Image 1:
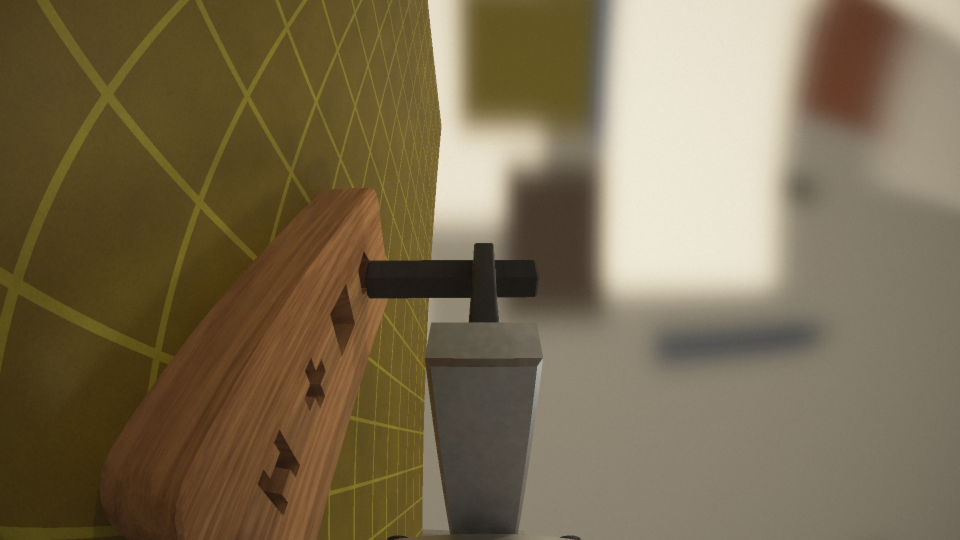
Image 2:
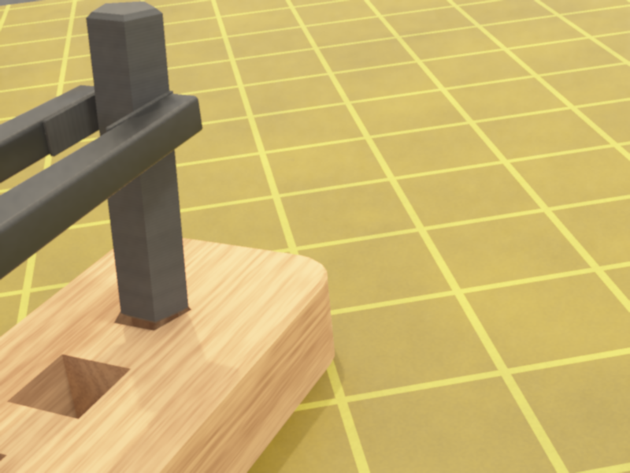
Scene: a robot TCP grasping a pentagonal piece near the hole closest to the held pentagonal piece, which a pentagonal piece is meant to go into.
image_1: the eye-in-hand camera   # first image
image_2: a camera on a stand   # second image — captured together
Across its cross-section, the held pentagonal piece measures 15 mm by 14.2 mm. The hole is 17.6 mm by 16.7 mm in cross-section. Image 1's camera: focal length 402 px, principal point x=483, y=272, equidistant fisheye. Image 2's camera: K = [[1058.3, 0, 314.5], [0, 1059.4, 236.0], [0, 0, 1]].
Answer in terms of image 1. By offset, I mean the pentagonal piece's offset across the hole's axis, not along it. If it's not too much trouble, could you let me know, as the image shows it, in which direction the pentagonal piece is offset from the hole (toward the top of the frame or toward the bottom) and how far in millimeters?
Toward the bottom of the frame, 3 mm
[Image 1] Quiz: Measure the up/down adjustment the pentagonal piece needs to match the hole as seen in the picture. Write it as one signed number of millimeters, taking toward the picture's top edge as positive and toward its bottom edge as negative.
+3 mm
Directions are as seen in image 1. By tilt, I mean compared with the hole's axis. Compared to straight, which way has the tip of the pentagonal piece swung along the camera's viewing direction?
Toward the camera
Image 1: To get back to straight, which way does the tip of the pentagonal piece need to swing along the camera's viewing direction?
Away from the camera
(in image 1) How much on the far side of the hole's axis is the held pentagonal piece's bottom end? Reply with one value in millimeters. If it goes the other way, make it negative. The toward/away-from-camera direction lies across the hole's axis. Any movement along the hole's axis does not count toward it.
0
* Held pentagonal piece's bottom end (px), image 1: x=368, y=280
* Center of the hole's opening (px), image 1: x=365, y=273
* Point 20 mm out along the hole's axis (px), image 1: x=413, y=273
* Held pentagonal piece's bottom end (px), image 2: x=155, y=309
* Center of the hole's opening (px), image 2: x=152, y=310
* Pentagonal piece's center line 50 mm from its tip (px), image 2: x=132, y=93
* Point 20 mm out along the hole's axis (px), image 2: x=137, y=231
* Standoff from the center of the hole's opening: 2 mm
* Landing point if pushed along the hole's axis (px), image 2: x=156, y=314
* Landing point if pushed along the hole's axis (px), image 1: x=364, y=280
